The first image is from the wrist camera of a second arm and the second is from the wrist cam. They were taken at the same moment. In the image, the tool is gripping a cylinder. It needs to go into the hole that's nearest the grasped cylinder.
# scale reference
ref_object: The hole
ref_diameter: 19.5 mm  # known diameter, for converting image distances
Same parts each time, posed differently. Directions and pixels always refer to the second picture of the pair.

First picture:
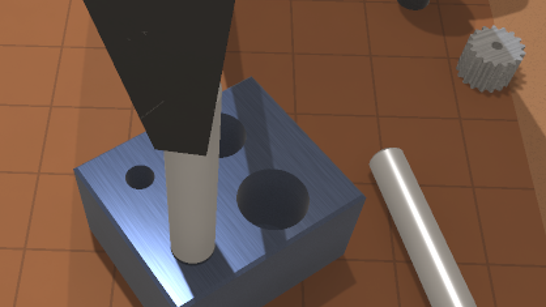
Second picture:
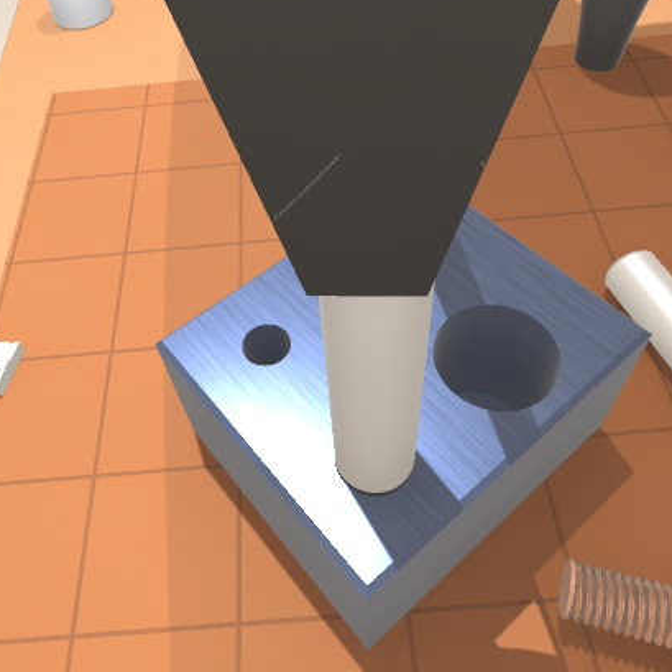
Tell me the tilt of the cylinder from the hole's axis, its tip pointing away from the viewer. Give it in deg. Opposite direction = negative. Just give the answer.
0
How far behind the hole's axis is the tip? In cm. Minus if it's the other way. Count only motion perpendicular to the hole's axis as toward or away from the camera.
0.0
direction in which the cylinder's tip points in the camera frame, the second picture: [0.07, 0.61, 0.79]

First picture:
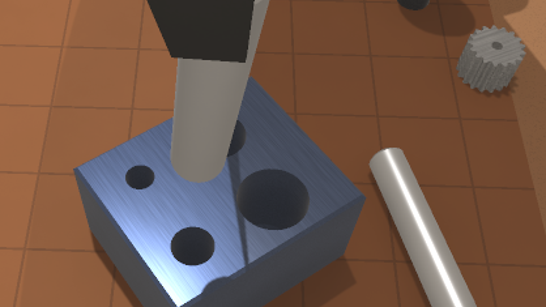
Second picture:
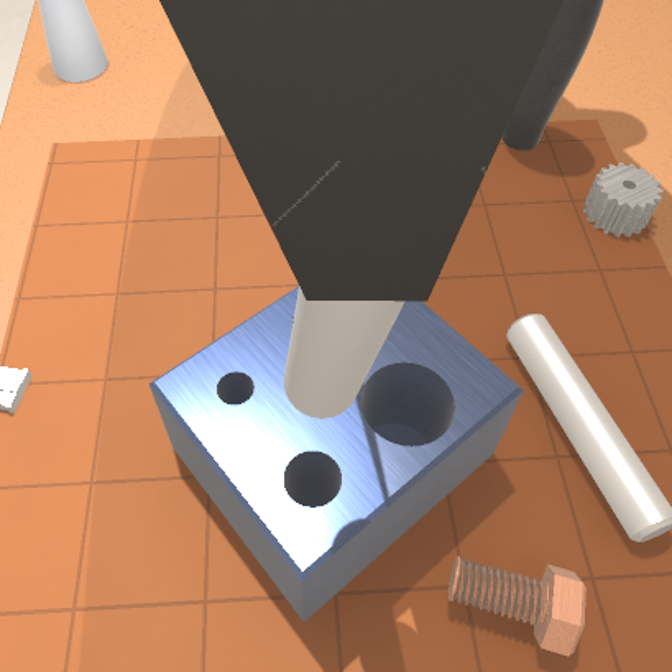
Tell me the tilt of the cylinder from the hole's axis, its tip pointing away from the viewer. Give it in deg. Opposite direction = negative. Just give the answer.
12
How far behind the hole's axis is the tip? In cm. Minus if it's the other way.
0.0
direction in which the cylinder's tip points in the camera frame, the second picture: [-0.08, 0.43, 0.90]
